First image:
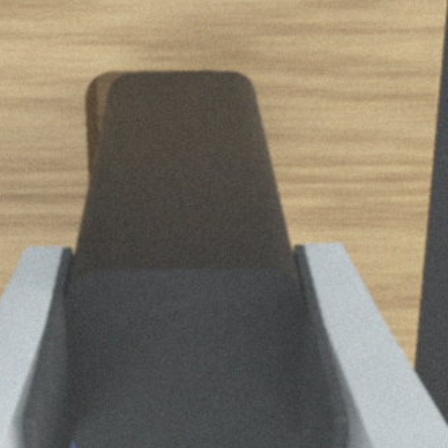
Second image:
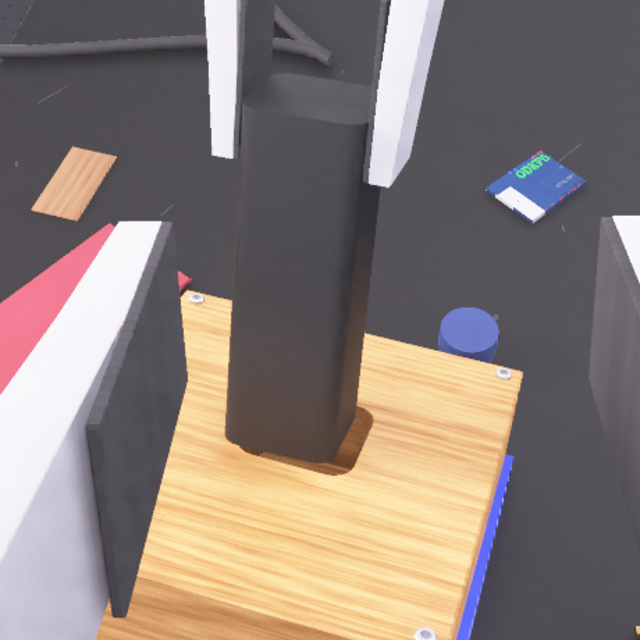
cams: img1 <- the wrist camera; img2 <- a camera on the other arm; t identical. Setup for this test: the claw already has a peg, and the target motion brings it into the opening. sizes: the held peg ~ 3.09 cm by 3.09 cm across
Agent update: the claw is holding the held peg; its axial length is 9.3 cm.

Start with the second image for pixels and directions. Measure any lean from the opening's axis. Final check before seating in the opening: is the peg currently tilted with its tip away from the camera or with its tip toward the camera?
It is tilted with its tip 4° toward the camera.
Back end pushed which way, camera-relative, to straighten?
Toward the camera.
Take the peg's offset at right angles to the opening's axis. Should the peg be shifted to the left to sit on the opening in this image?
No
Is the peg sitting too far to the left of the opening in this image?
Yes
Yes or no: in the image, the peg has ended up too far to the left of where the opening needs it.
Yes
